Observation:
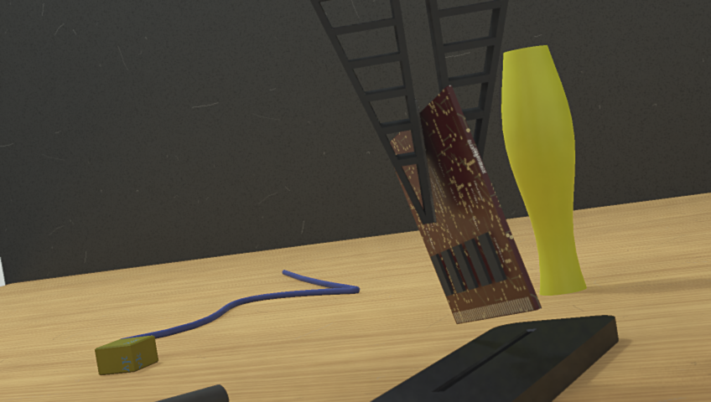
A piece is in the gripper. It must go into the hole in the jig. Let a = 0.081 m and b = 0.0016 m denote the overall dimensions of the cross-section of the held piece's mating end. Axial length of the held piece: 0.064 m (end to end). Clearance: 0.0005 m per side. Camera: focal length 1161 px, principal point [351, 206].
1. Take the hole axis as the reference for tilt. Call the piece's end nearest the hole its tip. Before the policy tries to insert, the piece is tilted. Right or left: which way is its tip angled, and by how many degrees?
Right, 13 degrees
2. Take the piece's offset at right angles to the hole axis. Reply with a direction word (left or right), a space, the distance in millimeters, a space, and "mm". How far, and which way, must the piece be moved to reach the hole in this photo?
left 3.3 mm
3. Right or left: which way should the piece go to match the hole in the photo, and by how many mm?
Left, 3.3 mm
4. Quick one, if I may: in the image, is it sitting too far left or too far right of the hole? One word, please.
right
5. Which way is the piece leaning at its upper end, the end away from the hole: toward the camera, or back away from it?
Back away from it
